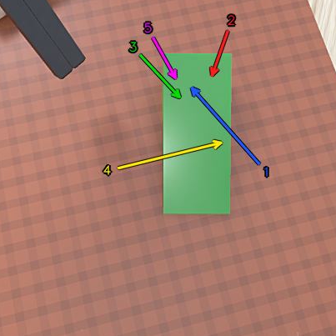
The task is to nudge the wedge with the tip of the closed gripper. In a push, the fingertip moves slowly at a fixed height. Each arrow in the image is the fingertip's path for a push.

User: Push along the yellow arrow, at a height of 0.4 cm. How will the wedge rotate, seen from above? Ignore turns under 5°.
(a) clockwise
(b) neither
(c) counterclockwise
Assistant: c
